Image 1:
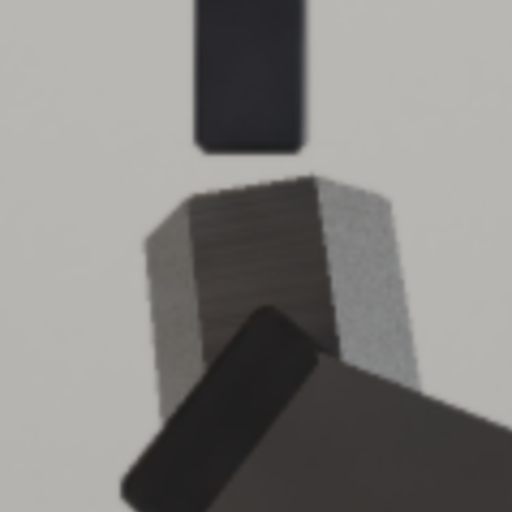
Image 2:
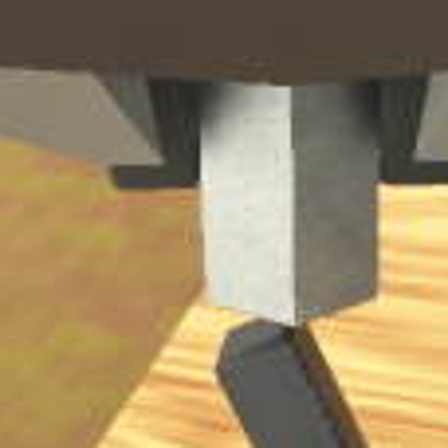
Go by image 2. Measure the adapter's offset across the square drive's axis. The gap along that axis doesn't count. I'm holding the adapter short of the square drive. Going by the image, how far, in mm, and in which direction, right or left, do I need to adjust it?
4.1 mm, left
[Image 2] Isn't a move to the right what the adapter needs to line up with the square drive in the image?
No
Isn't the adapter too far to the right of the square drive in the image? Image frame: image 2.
Yes
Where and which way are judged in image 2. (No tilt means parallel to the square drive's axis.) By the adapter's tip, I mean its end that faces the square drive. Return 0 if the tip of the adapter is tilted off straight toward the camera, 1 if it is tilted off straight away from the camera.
1
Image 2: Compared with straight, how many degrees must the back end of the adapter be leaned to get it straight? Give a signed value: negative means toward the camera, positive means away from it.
+15°
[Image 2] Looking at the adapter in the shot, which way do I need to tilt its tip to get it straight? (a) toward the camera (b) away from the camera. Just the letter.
a
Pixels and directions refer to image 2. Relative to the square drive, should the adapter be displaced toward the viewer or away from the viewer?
Away from the viewer
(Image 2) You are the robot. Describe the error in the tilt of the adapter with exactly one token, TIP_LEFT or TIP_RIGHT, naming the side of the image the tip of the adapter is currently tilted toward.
TIP_LEFT
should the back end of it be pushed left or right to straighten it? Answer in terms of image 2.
left
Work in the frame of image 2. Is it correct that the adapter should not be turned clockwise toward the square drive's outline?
No
